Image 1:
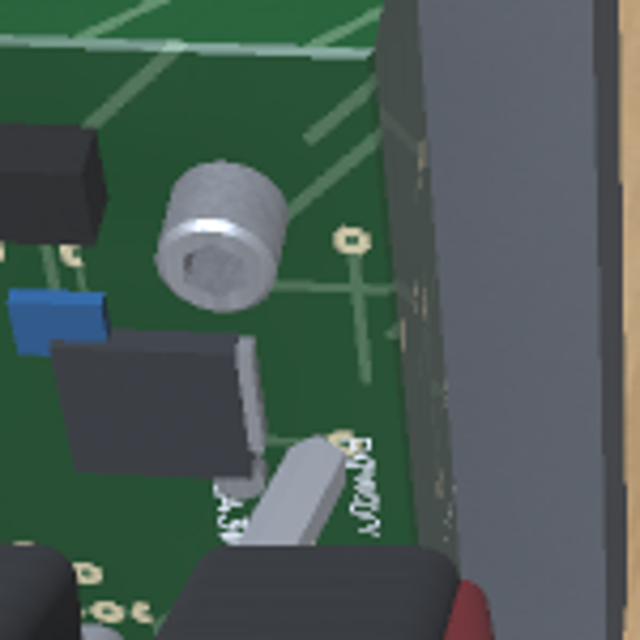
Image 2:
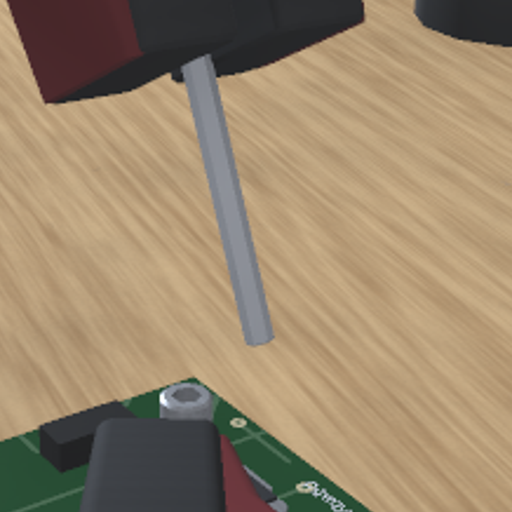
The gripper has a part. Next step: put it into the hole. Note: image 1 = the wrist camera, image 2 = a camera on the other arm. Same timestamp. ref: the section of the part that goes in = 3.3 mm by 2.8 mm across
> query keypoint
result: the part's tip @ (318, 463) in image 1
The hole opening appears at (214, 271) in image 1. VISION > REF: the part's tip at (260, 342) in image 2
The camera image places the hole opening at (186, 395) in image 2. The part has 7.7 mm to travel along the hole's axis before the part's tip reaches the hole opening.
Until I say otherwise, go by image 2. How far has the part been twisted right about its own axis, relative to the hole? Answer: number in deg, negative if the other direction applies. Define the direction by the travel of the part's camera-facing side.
0.0

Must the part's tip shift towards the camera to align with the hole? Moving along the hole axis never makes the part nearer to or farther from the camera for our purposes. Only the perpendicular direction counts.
No

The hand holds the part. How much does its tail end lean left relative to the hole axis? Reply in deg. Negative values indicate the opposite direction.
15.2

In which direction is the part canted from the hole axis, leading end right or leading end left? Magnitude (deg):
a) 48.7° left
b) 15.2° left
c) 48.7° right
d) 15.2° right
d

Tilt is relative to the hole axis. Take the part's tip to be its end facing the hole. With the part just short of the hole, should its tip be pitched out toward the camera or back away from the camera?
Back away from the camera

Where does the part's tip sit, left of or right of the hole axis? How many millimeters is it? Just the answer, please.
Right, 8.1 mm

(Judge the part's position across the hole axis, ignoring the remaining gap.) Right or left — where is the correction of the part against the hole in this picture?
Left

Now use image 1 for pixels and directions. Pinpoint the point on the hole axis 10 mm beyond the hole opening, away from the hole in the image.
(182, 406)

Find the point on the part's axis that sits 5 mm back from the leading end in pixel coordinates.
(298, 501)

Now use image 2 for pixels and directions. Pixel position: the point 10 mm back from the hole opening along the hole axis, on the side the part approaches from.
(187, 317)

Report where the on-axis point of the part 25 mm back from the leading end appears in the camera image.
(208, 114)

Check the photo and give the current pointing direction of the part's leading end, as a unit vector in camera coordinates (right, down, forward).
[0.24, 0.93, 0.29]

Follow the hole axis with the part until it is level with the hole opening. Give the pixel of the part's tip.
(257, 402)

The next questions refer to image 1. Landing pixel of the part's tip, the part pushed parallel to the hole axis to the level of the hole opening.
(338, 359)

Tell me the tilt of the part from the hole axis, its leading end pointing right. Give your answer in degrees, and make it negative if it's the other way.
7.9

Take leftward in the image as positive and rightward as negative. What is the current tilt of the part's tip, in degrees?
-7.9°
